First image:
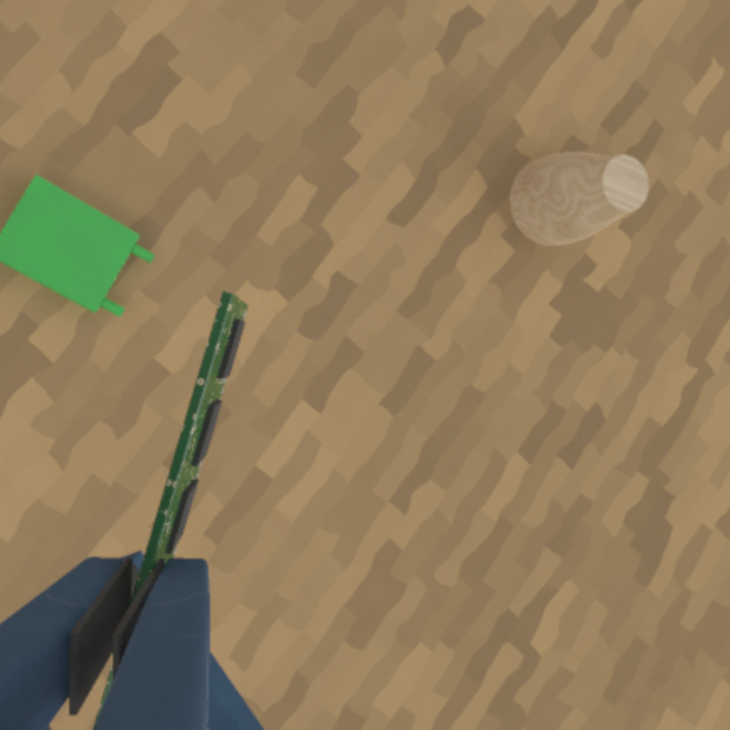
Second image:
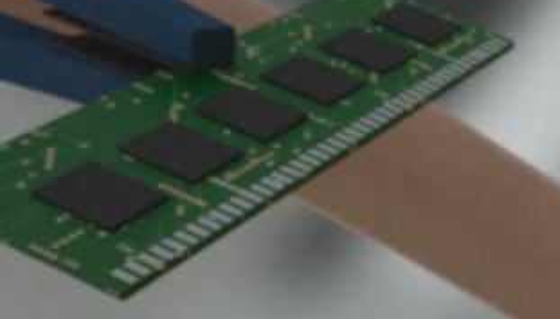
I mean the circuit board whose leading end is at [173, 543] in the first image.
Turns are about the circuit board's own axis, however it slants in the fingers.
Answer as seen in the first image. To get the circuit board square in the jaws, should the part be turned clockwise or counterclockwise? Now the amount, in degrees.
15.6° counterclockwise
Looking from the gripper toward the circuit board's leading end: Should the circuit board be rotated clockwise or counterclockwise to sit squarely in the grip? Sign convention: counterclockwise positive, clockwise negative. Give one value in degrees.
15.6
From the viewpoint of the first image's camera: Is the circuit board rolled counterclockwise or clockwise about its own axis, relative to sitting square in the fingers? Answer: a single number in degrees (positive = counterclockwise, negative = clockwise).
-15.6
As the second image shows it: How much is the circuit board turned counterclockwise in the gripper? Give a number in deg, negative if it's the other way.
15.6
